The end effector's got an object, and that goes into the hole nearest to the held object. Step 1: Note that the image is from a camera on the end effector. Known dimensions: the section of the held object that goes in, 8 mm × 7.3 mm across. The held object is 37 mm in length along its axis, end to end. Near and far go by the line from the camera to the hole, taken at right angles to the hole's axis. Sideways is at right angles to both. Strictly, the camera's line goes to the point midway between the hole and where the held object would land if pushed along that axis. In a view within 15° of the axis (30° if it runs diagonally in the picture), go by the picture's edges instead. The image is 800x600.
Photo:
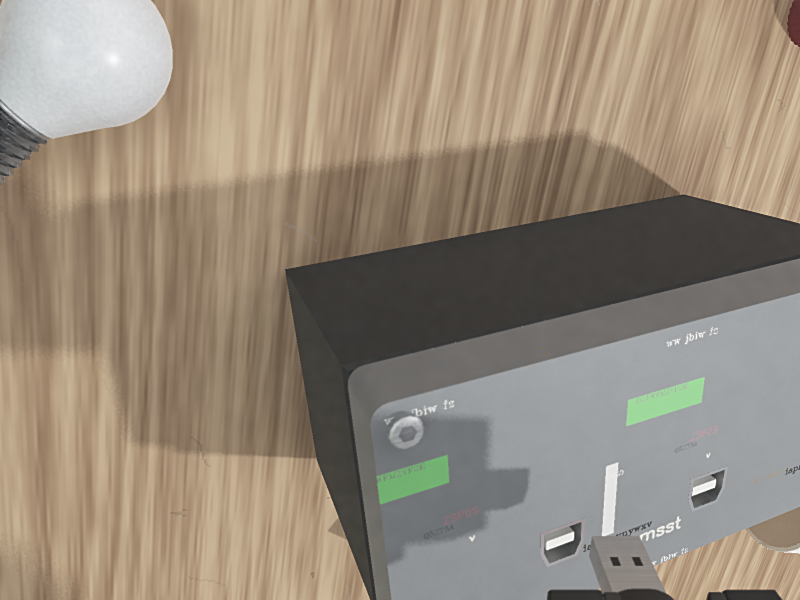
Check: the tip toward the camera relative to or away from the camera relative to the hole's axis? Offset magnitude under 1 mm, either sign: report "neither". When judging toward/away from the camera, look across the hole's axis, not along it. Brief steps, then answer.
Tip at (612, 551), hole at (562, 543)
Gap along the axis ≈ 15.8 mm
Pushed straight in, it lands at (560, 494)
Its miss has a component of 38.0 px toward the camera
Scale that way ≈ 3.35 px/mm
Offset = 38.0 / 3.35 = 11.3 mm
Answer: Toward
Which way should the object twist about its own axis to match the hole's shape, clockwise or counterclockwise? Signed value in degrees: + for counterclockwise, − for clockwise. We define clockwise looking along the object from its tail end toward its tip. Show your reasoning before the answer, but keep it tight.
Across its tip, its midline runs from (589, 551) to (635, 551)
Matched to the hole, that would run from (588, 553) to (636, 550)
So it's rolled about 4° clockwise
Answer: 4
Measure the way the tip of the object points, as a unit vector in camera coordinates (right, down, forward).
[0.00, -0.39, 0.92]
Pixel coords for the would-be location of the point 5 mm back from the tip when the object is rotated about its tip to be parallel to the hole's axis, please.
(632, 573)
